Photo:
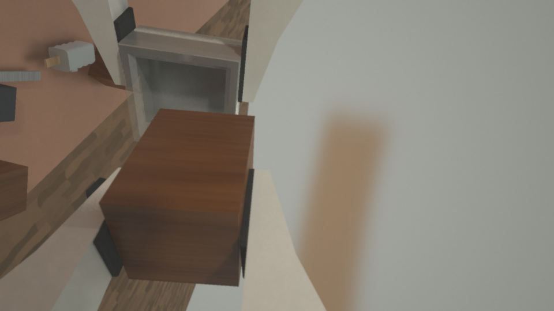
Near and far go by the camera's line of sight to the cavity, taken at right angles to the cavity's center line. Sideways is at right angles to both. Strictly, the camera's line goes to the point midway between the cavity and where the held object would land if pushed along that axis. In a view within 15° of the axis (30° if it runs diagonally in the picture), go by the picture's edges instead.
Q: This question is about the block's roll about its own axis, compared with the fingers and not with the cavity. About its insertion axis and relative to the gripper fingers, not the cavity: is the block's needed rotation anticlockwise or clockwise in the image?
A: anticlockwise
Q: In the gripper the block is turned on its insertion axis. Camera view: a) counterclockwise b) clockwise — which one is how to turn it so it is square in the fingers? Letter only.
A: a
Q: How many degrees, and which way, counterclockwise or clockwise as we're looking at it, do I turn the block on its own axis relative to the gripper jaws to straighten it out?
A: 3 degrees counterclockwise
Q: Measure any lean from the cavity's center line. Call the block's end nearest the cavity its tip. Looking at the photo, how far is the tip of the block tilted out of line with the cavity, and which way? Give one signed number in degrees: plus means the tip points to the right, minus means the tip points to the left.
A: 2°
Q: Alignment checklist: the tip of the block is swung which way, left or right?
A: right
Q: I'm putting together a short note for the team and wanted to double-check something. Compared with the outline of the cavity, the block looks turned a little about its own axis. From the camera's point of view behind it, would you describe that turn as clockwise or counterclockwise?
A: Counterclockwise
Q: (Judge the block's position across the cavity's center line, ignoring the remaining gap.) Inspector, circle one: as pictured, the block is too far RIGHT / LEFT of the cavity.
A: Right
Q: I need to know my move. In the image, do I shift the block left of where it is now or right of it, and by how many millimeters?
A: Left of it, 16.4 mm
